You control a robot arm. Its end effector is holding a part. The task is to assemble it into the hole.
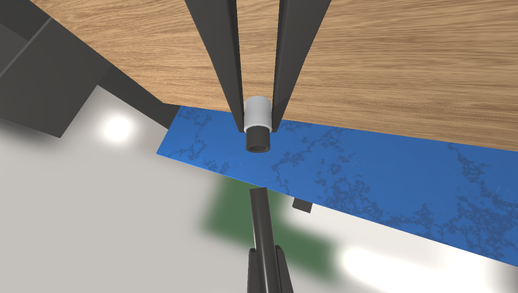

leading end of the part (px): (258, 188)
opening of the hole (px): (258, 149)
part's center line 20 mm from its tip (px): (262, 225)
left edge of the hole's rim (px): (249, 149)
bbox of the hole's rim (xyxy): [249, 146, 266, 151]
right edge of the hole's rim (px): (266, 149)
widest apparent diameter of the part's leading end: 18 px
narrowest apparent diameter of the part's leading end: 1 px
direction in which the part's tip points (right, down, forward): [-0.12, -0.96, 0.26]
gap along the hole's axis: 24.4 mm
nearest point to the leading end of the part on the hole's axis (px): (258, 188)
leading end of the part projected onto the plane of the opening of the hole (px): (257, 148)
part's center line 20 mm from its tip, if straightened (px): (258, 226)

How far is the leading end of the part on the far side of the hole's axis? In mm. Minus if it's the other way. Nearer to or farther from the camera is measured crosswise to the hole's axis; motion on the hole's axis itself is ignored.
-2.1

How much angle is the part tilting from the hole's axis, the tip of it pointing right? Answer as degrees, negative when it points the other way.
-6

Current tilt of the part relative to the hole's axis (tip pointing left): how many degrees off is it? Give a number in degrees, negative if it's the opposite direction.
6

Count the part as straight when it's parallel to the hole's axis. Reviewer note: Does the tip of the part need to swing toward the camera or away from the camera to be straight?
The tip needs to swing 6° away from the camera.

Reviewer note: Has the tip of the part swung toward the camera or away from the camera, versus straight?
The tip has swung 6° toward the camera.
